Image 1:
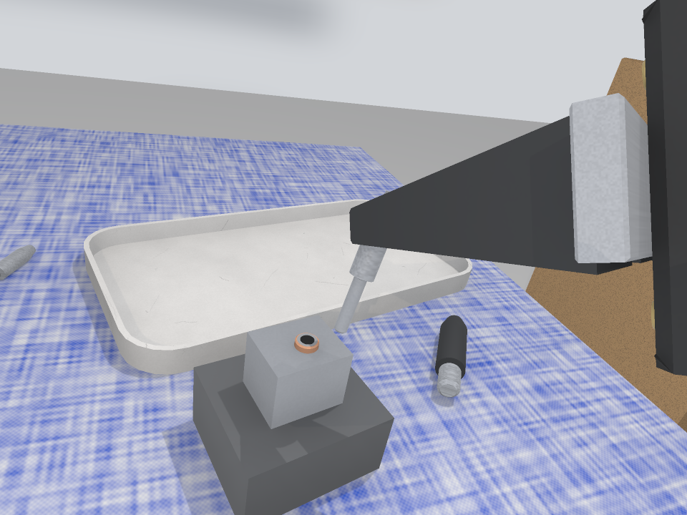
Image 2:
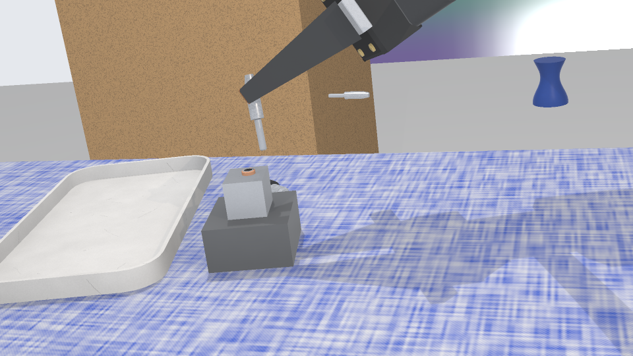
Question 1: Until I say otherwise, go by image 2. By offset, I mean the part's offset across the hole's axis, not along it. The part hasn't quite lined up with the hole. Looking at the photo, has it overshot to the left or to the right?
It has overshot to the right.
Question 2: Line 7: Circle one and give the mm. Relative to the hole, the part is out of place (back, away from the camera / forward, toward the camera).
Back, away from the camera, 2.5 mm
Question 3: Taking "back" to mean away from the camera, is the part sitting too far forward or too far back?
too far back
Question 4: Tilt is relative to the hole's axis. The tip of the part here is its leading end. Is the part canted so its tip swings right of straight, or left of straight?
Right
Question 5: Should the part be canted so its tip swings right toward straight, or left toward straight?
Left
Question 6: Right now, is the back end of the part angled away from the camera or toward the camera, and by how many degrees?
Away from the camera, 18 degrees
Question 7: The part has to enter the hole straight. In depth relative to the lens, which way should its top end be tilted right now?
Toward the lens
